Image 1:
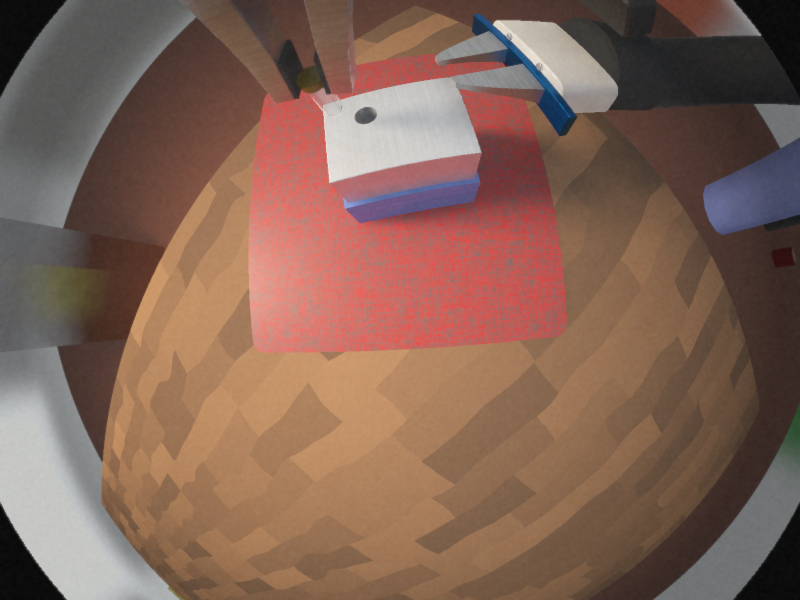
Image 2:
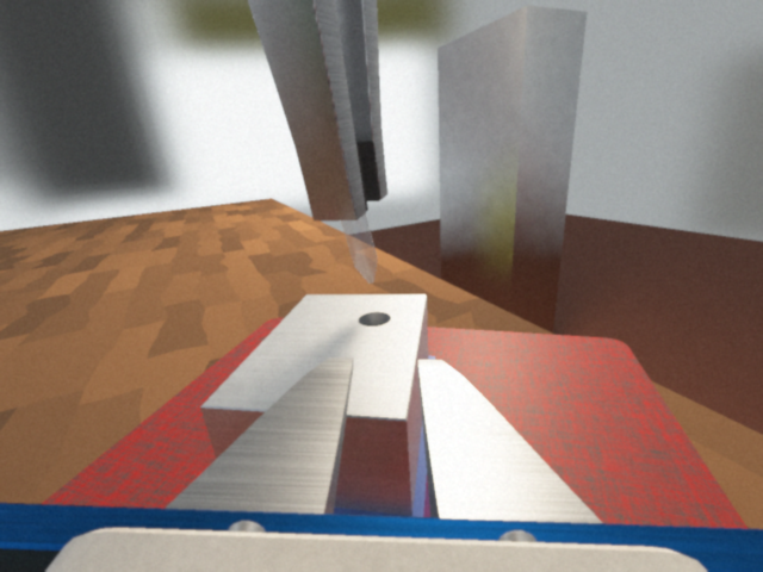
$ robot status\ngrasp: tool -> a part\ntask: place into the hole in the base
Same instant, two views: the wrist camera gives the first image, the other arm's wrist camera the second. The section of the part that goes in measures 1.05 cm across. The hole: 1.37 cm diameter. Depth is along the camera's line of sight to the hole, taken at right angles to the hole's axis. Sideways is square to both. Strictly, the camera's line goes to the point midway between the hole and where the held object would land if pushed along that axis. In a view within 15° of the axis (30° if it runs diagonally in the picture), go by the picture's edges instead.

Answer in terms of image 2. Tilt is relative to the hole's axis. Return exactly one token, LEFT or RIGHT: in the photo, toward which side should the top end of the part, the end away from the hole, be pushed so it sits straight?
RIGHT
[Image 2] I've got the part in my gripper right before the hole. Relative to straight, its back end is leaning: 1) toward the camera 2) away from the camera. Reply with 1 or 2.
2
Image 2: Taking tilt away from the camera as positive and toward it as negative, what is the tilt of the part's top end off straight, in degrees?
+3°
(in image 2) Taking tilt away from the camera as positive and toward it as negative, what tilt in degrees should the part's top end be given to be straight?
-3°
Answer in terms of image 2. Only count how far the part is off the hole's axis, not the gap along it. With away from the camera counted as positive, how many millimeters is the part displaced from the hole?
13.8 mm
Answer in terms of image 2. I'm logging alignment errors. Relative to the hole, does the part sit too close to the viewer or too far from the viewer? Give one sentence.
It sits too far from the viewer.
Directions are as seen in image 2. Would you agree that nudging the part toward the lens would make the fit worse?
No
